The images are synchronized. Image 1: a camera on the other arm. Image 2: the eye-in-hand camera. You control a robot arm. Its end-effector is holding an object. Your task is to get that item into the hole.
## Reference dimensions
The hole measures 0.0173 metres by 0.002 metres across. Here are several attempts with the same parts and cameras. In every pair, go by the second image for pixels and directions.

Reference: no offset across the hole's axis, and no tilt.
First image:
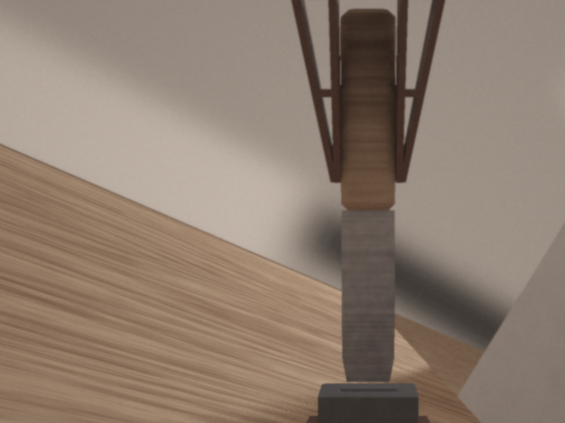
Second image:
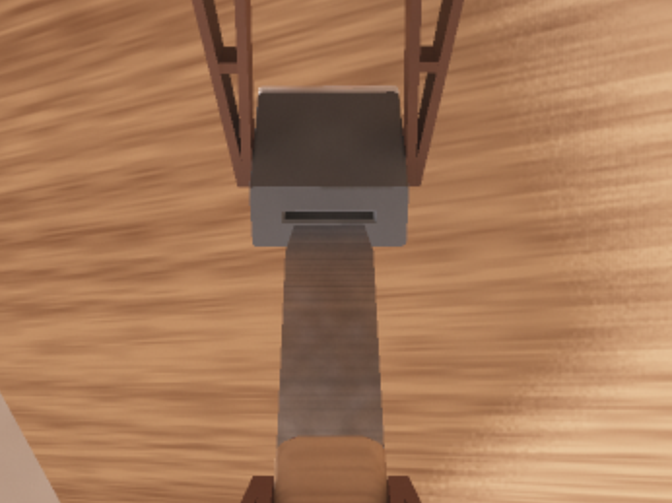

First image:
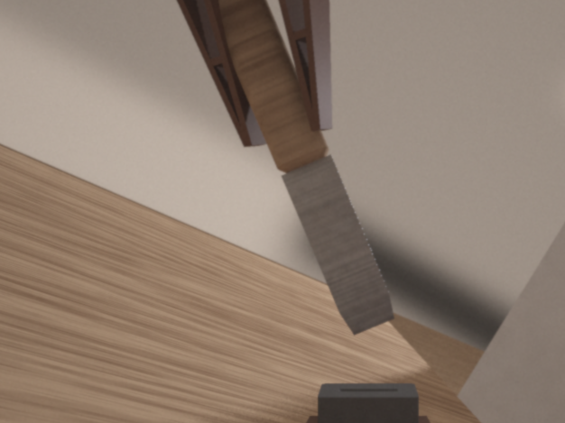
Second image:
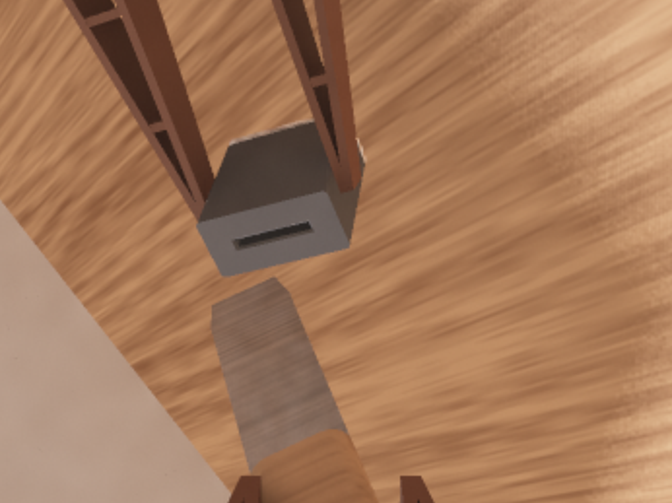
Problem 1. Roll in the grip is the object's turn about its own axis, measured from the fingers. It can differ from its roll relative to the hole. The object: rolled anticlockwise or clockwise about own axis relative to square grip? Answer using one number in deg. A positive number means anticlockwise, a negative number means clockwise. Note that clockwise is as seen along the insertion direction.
21
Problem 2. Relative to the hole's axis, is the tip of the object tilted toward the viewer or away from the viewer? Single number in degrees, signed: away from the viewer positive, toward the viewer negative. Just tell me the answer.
14
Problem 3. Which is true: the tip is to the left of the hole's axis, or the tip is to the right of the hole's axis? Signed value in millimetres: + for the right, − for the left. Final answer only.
-2
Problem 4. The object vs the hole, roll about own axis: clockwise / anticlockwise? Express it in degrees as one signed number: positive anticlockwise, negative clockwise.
-1
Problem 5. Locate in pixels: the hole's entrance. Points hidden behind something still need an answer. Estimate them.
[272, 235]

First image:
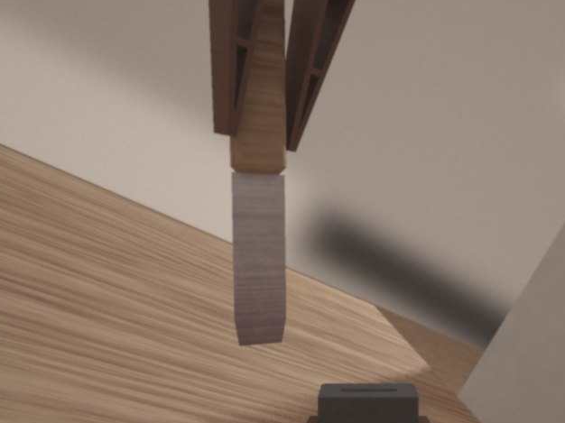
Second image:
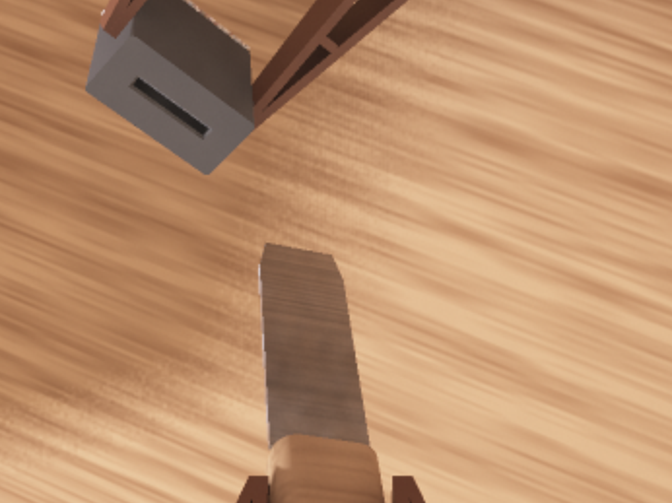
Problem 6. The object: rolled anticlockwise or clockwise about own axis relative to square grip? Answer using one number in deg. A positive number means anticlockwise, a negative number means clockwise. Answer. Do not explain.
-17
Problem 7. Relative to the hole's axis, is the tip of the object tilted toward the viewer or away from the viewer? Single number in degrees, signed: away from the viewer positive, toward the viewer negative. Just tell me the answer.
0
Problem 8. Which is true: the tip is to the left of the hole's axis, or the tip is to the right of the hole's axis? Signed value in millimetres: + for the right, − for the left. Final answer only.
24
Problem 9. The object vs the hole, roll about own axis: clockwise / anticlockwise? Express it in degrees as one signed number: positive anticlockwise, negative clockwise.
27
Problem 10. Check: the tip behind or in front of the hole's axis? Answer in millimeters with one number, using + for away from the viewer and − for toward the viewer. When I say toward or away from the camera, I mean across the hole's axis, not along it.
24
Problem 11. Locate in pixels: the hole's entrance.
[171, 108]

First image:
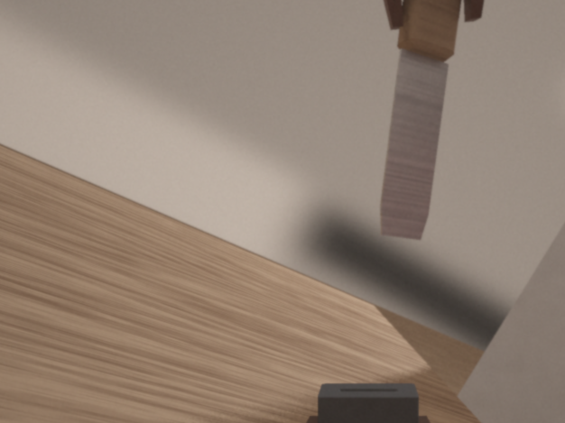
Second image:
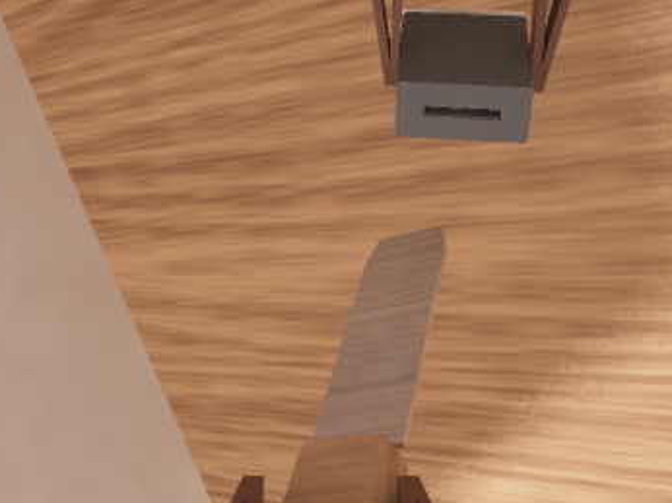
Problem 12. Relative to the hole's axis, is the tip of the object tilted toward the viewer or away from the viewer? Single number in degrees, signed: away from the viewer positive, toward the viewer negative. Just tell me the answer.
1
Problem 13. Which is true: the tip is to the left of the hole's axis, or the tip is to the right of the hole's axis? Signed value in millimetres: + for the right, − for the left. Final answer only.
-10
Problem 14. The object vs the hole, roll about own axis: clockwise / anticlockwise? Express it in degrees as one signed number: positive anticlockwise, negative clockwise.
26
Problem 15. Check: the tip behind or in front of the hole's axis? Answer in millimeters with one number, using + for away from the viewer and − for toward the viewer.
-4
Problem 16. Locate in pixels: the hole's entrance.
[462, 112]

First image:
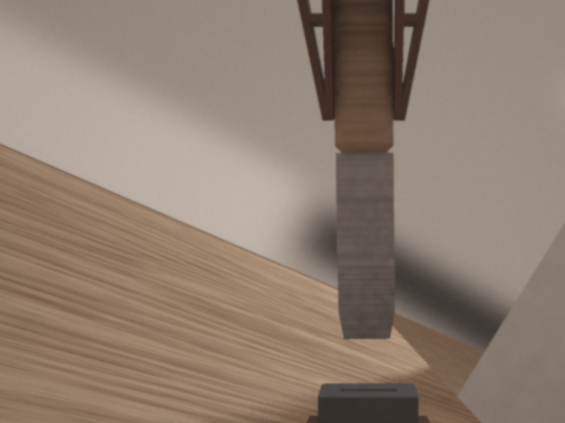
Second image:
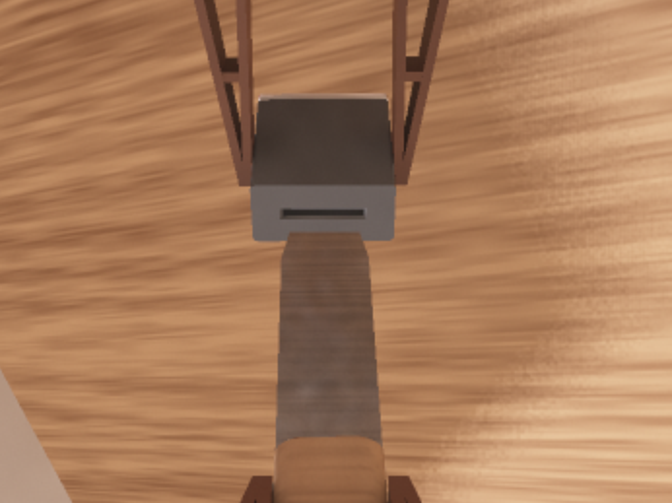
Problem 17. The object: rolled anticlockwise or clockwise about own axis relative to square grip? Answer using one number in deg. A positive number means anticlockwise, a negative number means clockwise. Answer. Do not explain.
0
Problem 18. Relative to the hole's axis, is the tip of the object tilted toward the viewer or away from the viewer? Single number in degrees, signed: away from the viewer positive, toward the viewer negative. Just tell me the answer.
1
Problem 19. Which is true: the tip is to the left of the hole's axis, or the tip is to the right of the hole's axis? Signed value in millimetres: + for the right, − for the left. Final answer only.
0
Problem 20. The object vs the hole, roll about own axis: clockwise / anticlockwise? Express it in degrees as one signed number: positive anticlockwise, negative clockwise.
0
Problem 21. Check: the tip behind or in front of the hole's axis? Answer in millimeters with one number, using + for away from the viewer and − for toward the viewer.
-10
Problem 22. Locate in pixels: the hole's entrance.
[323, 213]

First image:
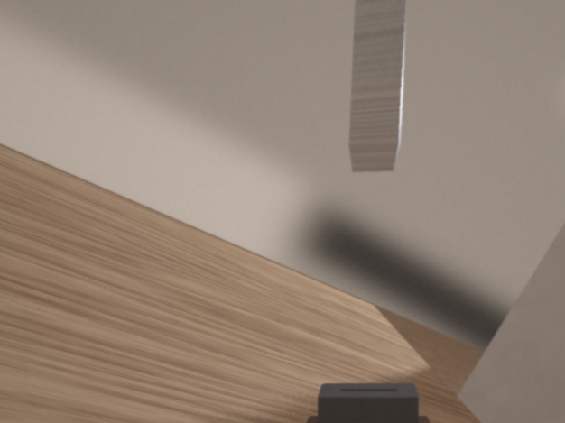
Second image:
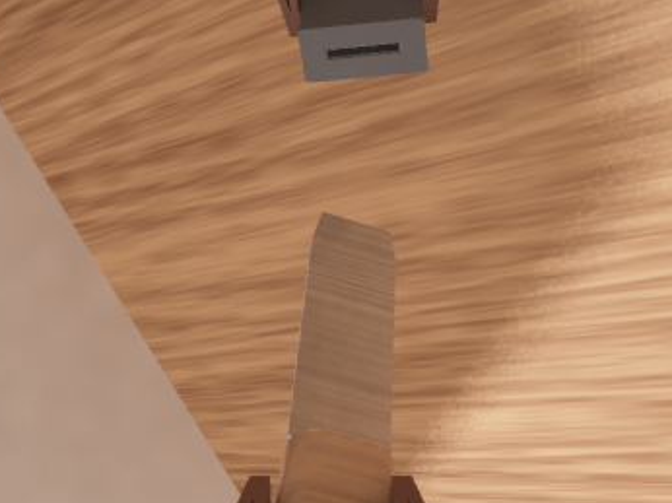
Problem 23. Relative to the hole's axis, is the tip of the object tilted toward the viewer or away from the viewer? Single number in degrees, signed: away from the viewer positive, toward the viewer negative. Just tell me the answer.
-1
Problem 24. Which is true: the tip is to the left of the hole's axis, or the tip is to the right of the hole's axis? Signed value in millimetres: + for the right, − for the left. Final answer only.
-2
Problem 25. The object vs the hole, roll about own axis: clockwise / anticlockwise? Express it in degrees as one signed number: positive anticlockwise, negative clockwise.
-25
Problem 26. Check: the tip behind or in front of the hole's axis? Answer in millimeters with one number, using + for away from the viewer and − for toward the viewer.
-2
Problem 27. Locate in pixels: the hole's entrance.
[363, 51]
